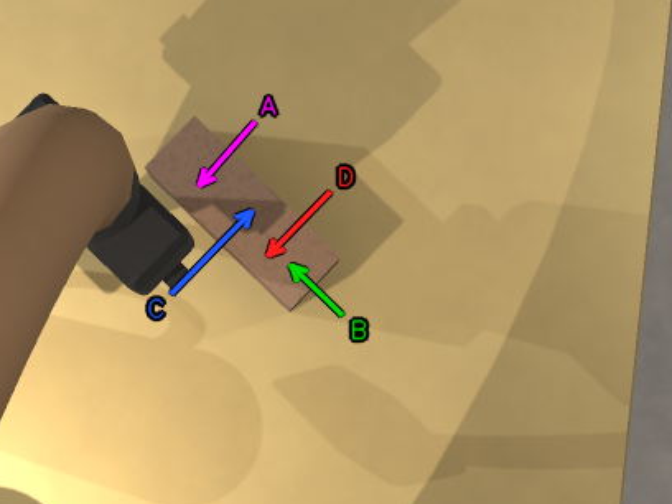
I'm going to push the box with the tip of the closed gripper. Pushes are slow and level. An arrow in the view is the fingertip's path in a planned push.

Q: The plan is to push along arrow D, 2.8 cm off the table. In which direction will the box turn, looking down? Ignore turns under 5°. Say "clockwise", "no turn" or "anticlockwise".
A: clockwise
